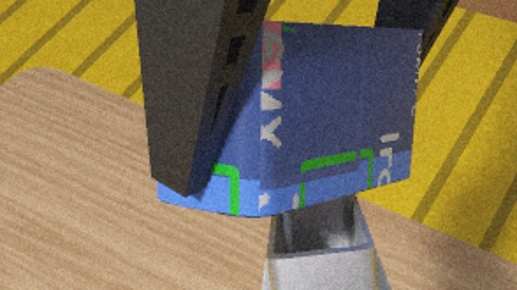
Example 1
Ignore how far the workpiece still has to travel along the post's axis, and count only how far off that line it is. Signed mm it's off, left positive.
3 mm
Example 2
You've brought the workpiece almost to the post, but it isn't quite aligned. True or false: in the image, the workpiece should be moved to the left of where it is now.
False
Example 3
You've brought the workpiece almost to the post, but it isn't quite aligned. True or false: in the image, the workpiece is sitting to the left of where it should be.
True
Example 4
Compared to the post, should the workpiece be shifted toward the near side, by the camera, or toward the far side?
Toward the near side, 8 mm.
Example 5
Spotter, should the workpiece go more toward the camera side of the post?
Yes
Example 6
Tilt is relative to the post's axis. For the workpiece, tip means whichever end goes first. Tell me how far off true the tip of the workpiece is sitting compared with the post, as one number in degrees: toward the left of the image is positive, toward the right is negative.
9°
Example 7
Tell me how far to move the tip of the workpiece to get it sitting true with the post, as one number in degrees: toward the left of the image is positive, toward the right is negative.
-9°
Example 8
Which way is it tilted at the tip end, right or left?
left
